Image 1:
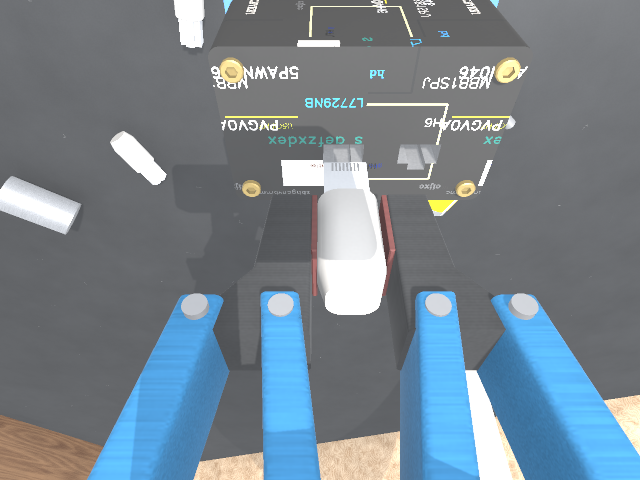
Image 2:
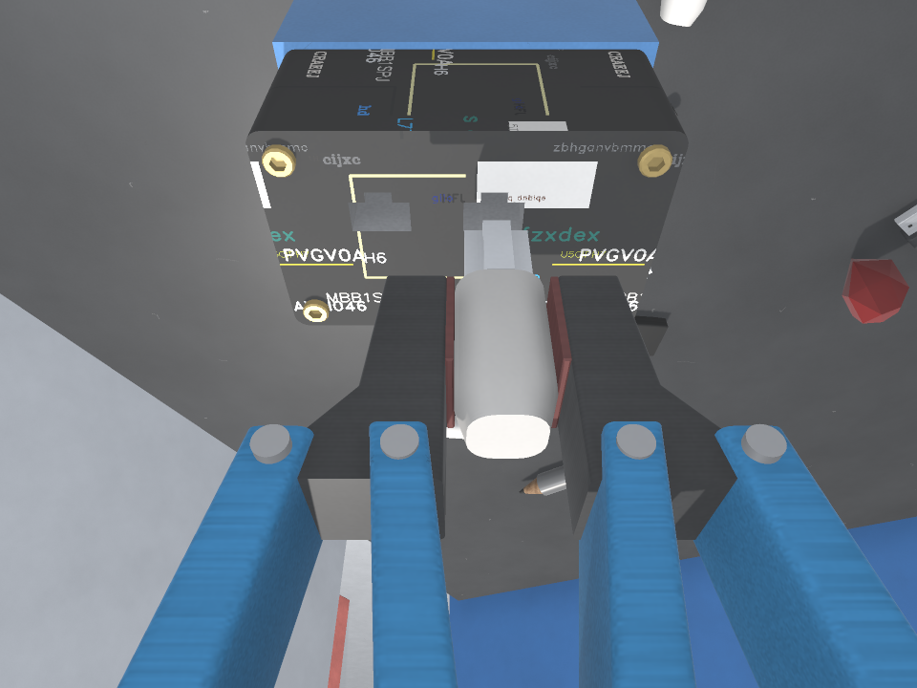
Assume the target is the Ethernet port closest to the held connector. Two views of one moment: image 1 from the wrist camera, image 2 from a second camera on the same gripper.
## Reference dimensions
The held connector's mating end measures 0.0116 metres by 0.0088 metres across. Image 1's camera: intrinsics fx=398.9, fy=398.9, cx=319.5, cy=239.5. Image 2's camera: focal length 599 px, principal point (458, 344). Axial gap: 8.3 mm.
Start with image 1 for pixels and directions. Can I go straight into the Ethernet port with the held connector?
Yes. It's lined up and straight, so slide it straight in.

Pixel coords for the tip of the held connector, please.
(344, 171)

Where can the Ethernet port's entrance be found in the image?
(343, 154)

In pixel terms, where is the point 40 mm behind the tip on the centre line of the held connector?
(352, 288)

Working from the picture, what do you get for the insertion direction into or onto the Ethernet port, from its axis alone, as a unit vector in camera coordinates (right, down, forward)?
[0.00, -0.74, 0.67]

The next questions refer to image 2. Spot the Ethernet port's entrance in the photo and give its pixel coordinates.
(493, 217)

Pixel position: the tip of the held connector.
(495, 243)

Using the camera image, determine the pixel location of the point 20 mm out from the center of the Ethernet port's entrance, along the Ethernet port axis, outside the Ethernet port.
(497, 285)

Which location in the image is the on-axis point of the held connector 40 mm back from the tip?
(506, 419)

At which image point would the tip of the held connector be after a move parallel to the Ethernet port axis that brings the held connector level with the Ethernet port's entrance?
(493, 217)

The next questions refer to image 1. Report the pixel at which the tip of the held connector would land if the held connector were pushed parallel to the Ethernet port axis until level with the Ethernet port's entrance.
(343, 154)

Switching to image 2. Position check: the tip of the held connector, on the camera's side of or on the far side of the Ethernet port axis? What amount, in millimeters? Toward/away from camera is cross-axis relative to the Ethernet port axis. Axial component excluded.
0.0 mm
